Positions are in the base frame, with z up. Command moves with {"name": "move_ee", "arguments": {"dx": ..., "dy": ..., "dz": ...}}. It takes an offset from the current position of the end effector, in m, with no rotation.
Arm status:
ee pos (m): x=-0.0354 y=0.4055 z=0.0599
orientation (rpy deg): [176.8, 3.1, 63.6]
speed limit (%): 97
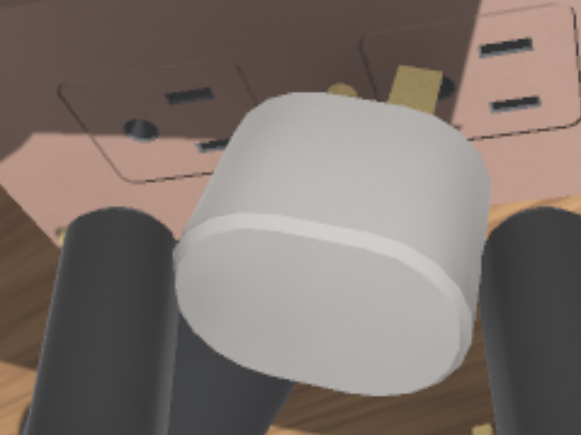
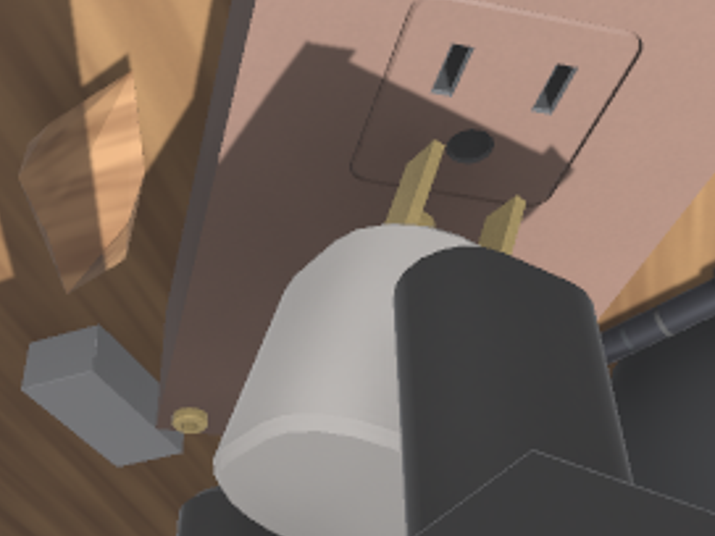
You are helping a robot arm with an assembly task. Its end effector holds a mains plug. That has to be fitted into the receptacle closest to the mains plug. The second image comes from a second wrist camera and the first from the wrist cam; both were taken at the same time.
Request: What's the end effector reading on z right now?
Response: 0.0599 m
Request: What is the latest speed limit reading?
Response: 97%
